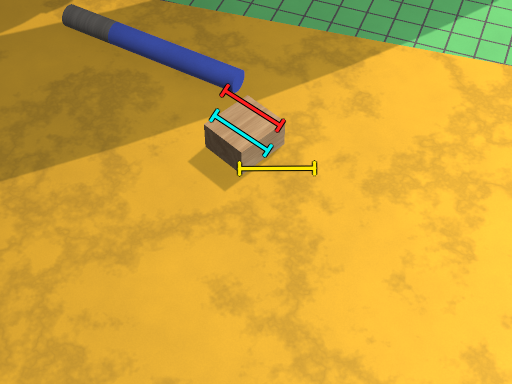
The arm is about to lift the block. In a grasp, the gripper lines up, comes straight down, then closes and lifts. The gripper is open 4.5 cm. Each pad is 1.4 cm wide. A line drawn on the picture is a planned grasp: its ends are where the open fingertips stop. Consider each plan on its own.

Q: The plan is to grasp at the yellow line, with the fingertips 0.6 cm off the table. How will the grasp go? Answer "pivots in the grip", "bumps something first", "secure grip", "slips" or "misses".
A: bumps something first

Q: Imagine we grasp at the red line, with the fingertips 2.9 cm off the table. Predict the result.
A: The fingers miss it, and close on air.
